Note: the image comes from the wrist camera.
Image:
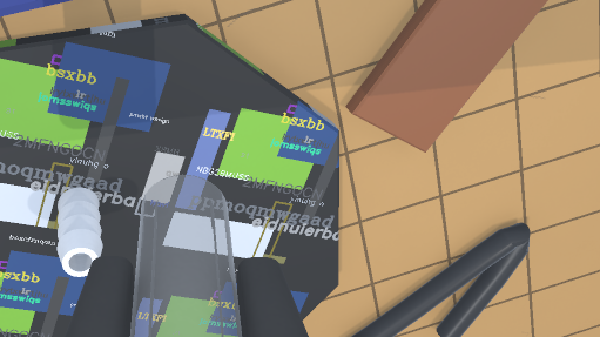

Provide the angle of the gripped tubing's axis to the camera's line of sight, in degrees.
38
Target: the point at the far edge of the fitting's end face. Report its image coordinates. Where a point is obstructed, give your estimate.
[82, 276]
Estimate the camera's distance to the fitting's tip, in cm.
14.9 cm
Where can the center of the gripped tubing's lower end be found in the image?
[184, 210]
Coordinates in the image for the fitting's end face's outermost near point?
[77, 247]
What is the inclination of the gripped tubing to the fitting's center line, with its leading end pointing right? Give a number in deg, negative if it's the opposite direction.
10
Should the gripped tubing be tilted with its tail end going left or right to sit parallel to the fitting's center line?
right
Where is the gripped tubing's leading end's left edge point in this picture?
[141, 212]
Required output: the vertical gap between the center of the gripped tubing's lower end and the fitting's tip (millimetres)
17.7
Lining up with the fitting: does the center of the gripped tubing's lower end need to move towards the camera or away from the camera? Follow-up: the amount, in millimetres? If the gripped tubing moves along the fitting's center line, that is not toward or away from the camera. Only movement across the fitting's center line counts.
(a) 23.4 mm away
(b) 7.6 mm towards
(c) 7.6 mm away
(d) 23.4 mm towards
a
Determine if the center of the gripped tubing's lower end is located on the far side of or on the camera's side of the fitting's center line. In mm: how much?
23.4 mm to the camera's side
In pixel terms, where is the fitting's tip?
[80, 262]
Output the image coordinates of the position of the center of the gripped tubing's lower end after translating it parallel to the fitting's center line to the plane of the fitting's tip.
[169, 156]
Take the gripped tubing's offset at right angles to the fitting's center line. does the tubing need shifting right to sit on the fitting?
no
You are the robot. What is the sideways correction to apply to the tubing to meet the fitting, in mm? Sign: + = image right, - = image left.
-21.7 mm
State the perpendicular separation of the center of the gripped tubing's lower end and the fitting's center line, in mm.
32.0
